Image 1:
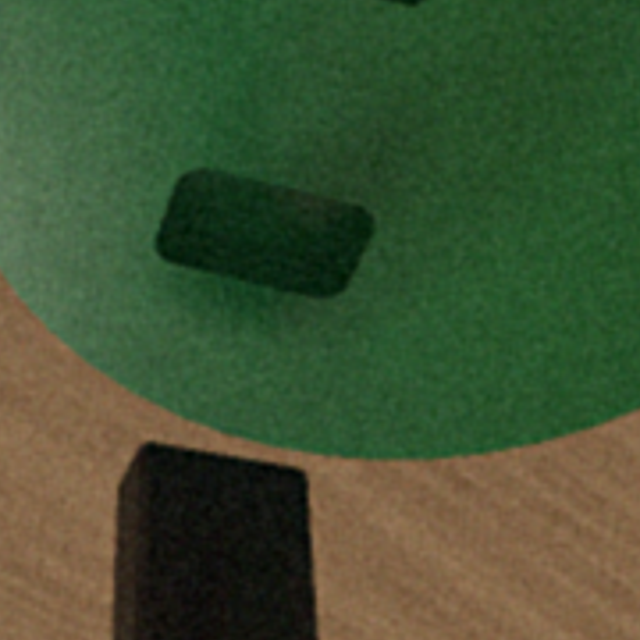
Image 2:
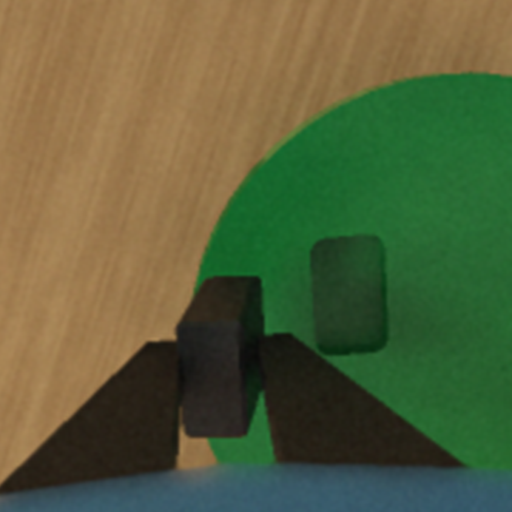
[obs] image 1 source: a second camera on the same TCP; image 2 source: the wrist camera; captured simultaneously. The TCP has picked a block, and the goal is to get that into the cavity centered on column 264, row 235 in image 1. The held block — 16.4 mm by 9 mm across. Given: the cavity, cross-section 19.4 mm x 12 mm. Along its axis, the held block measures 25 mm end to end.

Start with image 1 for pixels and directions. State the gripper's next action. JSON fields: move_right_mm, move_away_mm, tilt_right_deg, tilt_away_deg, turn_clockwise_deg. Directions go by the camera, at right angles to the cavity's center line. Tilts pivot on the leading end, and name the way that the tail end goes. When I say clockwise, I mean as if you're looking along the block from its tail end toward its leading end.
{"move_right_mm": 5.3, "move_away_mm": -18.1, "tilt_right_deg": -1, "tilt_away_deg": -10, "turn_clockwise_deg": -1}
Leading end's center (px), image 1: (212, 475)
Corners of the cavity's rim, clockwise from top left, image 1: (183, 161), (384, 211), (340, 304), (147, 258)
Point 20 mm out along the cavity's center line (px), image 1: (271, 387)
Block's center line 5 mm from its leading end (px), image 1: (212, 523)
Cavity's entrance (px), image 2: (349, 296)
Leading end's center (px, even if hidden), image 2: (235, 327)
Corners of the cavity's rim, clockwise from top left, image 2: (308, 239), (384, 232), (389, 351), (316, 357)
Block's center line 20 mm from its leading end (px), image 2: (216, 370)
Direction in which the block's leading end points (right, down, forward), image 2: [0.16, -0.36, 0.92]
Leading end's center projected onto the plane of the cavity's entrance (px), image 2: (233, 310)
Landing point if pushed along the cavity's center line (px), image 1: (212, 376)
